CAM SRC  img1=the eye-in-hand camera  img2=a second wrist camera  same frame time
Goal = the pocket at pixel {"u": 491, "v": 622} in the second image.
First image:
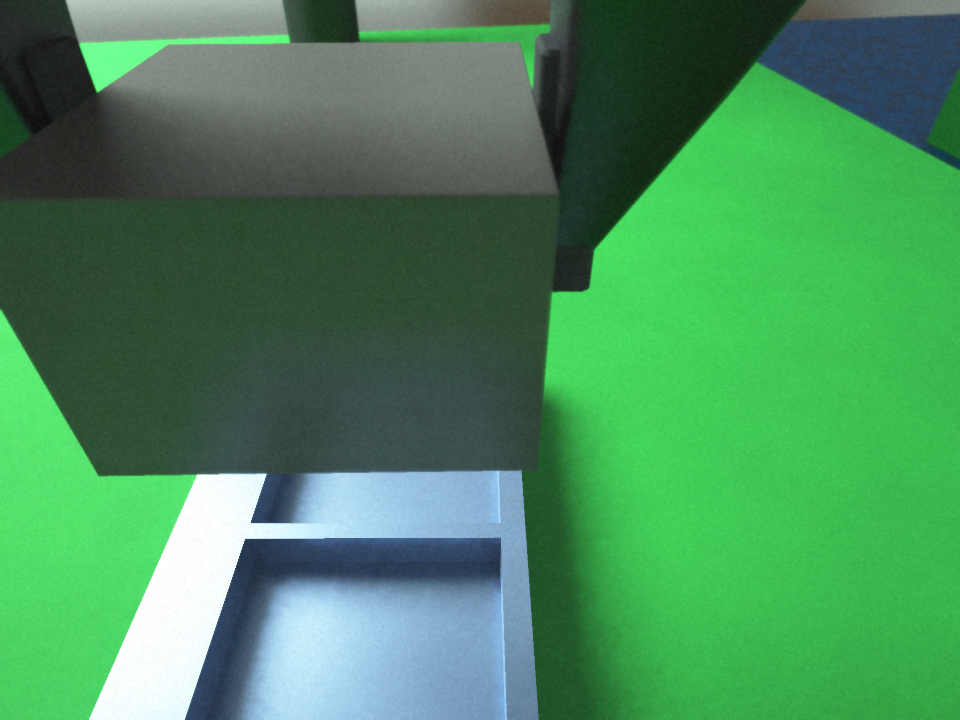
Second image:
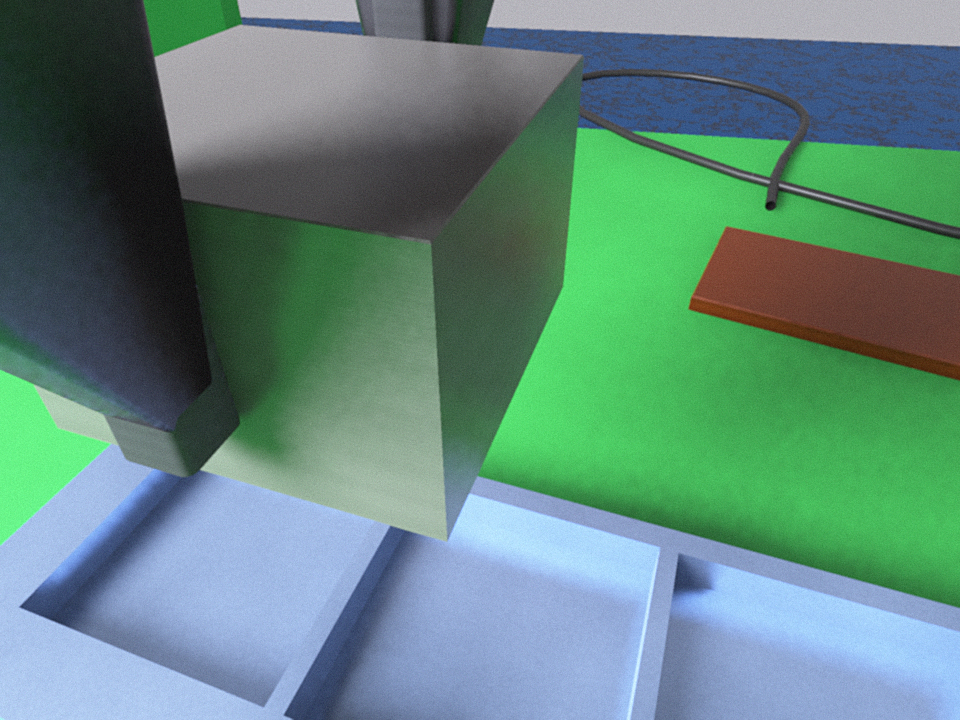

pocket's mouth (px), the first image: [353, 668]
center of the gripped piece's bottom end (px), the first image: [350, 339]
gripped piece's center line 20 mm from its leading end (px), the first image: [329, 216]
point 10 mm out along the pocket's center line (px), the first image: [345, 640]
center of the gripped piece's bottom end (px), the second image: [343, 349]
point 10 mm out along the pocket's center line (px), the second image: [491, 591]
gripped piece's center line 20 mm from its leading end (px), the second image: [322, 219]
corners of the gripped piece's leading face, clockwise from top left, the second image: [58, 429], [284, 237], [563, 287], [447, 543]
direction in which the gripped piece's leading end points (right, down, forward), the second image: [0.00, 0.78, 0.63]
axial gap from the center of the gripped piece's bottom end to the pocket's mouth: 53.8 mm
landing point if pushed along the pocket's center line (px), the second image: [380, 570]
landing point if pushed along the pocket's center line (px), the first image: [385, 550]
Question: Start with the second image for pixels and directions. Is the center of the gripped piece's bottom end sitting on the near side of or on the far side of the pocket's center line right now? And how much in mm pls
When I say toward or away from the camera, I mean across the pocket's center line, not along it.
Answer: 13.2 mm to the far side
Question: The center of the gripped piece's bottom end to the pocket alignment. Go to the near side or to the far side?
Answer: near side
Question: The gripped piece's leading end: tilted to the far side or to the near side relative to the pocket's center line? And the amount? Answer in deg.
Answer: 0°
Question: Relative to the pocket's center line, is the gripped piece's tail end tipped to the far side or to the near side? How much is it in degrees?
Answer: 0°
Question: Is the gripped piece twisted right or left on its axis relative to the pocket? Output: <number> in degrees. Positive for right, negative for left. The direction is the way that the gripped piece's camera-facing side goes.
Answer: 1
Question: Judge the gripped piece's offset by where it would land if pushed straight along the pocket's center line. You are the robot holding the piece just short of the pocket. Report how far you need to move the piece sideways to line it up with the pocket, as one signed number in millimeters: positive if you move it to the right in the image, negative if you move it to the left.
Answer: +19.4 mm
